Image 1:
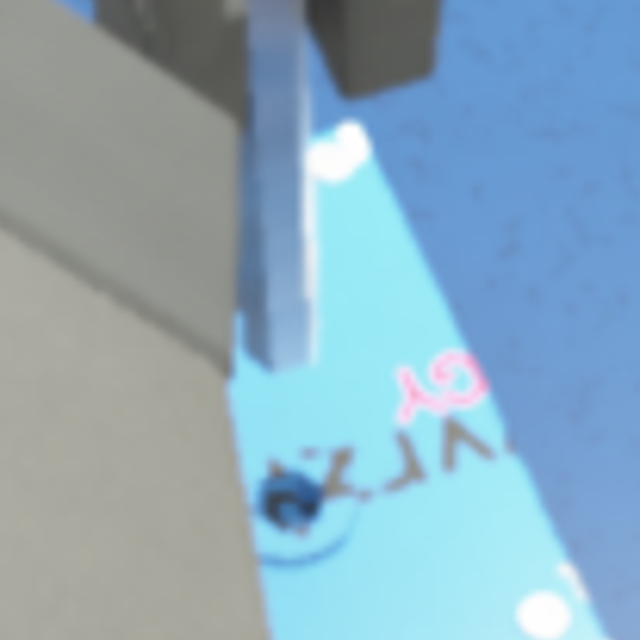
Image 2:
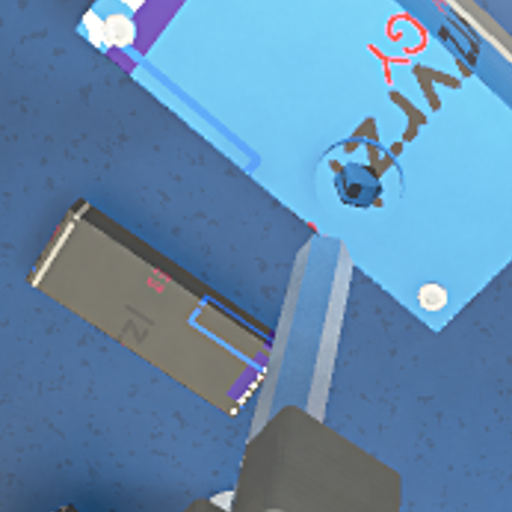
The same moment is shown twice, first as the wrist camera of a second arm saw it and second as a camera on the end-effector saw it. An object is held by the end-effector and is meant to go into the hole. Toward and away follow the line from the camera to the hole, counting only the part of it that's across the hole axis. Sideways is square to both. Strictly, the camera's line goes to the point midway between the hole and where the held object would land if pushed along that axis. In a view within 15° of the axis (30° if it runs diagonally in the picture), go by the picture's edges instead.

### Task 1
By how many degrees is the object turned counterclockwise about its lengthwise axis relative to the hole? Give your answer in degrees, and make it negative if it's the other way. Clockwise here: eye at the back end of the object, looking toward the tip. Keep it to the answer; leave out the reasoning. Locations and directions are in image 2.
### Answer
1

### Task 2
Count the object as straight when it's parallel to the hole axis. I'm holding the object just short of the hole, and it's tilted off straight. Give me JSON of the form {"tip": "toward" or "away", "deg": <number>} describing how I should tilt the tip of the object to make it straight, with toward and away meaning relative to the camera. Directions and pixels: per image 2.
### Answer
{"tip": "away", "deg": 4}

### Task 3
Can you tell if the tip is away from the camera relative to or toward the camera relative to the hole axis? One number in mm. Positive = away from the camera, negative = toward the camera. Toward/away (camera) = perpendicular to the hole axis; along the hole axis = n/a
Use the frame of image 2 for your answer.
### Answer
0.0
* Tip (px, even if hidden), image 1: (280, 343)
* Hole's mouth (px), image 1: (289, 500)
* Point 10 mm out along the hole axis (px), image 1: (286, 448)
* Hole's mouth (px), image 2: (358, 185)
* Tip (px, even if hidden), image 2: (325, 256)
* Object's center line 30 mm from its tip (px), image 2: (298, 373)
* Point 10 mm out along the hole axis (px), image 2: (347, 207)
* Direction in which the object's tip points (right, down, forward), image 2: [0.04, -0.62, 0.78]
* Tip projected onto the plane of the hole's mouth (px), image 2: (358, 185)
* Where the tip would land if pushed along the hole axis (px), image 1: (289, 500)

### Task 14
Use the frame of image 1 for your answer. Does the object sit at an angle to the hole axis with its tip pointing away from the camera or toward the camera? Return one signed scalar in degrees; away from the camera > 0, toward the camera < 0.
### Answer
7

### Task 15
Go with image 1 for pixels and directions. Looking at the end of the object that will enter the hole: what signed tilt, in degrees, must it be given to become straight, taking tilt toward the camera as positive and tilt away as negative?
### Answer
7°

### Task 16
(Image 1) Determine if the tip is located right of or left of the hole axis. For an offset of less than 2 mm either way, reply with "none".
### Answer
none
